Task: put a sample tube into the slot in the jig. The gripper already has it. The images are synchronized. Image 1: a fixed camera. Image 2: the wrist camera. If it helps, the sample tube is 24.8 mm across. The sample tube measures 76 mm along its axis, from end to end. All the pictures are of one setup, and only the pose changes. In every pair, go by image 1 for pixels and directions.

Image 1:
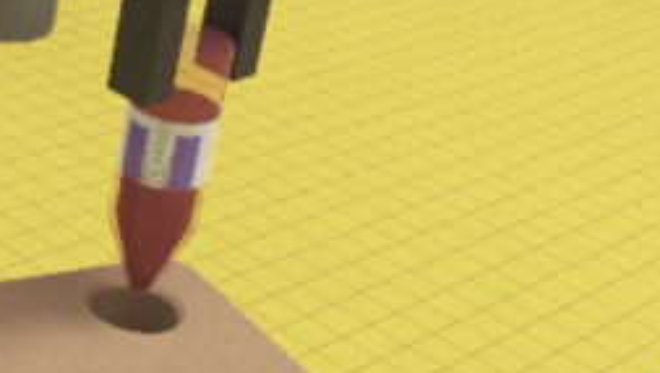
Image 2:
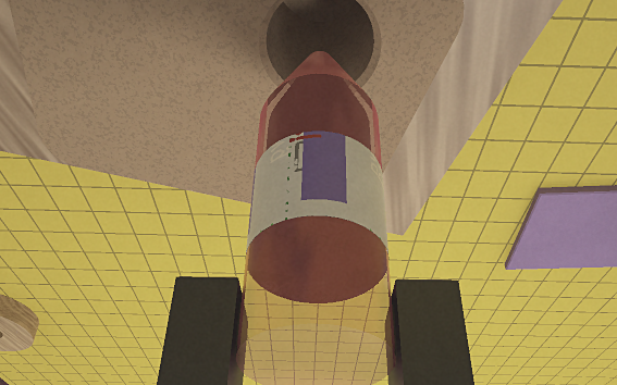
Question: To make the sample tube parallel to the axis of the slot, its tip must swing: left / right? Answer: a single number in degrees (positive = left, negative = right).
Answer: 0
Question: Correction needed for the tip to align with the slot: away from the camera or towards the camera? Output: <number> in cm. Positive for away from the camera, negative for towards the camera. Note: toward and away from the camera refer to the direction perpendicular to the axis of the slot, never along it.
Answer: 0.00
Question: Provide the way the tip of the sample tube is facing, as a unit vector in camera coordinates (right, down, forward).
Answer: [-0.11, 0.89, 0.44]

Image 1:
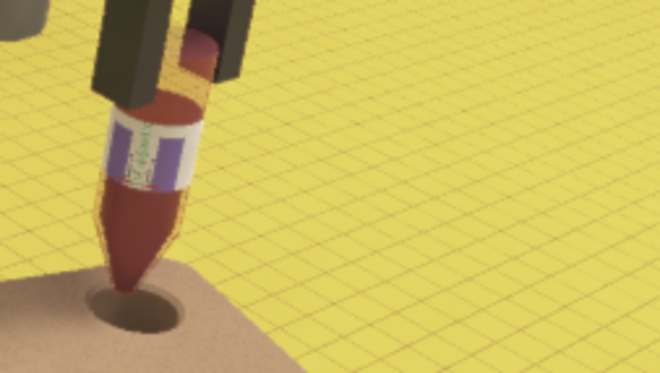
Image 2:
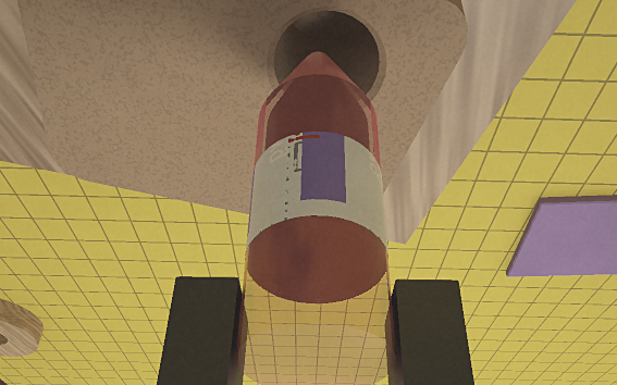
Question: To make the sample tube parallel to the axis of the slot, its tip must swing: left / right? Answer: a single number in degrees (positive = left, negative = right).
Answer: 0
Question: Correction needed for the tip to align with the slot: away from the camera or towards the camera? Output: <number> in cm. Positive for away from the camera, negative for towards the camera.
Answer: -0.06
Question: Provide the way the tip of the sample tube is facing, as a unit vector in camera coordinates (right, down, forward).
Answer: [-0.12, 0.89, 0.43]

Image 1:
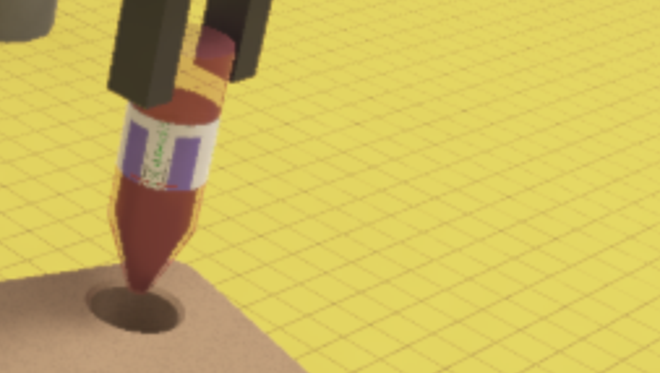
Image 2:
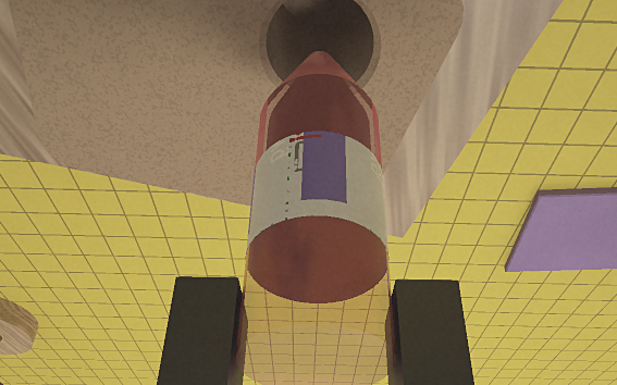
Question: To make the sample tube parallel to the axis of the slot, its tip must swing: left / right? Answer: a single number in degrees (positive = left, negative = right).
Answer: 0
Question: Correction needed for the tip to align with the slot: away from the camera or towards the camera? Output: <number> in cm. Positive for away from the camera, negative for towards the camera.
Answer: -0.02
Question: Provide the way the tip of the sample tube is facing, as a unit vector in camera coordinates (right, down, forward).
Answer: [-0.12, 0.89, 0.45]
